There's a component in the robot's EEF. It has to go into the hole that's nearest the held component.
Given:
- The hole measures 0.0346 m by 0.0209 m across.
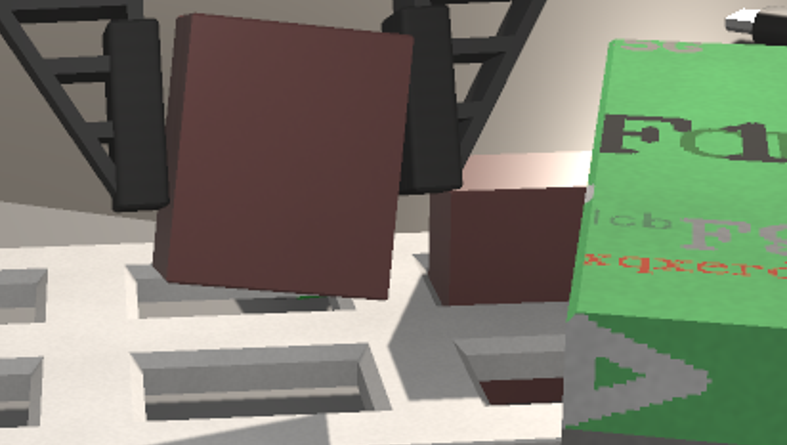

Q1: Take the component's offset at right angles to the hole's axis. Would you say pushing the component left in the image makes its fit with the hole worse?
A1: No
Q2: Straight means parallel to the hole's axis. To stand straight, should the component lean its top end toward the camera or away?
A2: toward
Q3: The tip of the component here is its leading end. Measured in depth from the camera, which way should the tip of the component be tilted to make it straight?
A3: Away from the camera
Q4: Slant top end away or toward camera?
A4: toward
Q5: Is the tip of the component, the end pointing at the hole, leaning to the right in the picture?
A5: No
